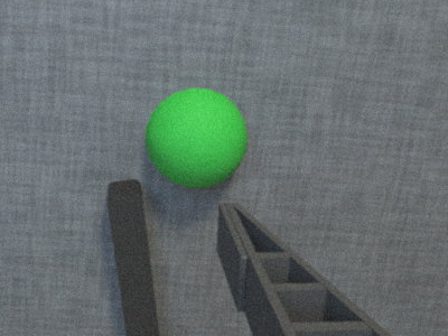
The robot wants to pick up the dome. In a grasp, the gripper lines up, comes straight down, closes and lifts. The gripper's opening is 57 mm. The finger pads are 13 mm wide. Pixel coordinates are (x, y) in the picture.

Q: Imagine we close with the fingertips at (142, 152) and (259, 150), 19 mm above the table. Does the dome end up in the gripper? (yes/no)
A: no
